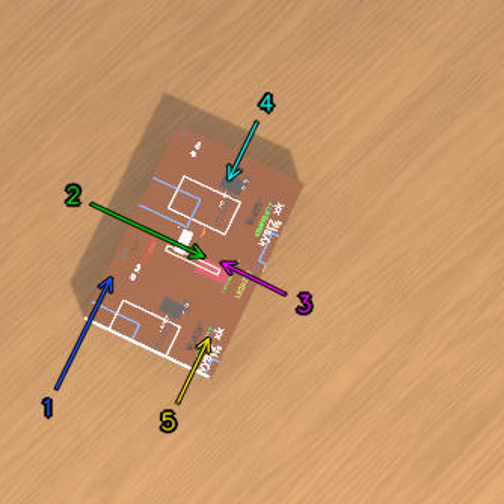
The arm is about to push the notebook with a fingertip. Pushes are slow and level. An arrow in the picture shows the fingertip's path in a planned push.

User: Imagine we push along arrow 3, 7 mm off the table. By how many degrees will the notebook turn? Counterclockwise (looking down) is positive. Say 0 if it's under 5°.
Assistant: 0
